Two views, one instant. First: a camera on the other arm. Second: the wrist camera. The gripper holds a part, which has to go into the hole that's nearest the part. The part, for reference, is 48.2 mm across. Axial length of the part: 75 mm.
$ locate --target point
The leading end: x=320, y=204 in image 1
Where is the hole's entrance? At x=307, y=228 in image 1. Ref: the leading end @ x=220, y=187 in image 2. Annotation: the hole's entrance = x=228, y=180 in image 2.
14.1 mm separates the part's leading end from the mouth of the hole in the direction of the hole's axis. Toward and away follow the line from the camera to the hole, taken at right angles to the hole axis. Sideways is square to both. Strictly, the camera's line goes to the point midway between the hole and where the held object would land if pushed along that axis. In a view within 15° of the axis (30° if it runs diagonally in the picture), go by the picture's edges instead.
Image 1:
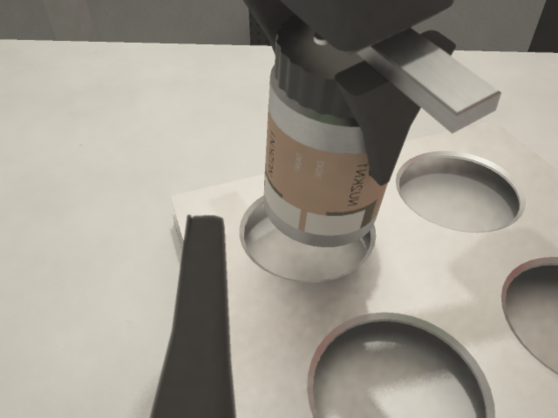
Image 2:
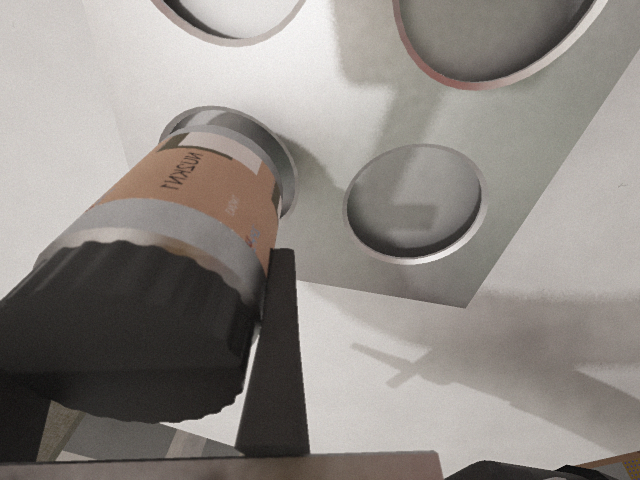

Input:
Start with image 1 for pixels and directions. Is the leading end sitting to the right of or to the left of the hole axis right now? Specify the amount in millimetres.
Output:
right, 5 mm
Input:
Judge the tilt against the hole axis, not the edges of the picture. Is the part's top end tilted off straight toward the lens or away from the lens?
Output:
Toward the lens, 4.8 degrees.
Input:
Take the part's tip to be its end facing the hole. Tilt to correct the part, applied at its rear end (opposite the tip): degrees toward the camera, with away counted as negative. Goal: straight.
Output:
-4.8°
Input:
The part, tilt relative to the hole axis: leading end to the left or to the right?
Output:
left
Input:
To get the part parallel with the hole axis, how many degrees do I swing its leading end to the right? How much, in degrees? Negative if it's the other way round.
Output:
4.4
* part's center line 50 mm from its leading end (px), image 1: x=337, y=108
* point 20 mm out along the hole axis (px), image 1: x=308, y=194
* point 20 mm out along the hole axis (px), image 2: x=211, y=205
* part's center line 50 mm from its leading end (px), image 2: x=172, y=280
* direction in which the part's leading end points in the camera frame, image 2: [-0.02, -0.61, 0.79]
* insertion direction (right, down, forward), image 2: [0.09, -0.63, 0.77]
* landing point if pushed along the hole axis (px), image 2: x=231, y=171
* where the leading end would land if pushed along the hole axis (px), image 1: x=318, y=228
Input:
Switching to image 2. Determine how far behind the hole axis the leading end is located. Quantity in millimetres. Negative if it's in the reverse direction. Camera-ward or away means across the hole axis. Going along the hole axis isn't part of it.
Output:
-5
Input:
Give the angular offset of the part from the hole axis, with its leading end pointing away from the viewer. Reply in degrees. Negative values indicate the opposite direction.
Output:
4.9
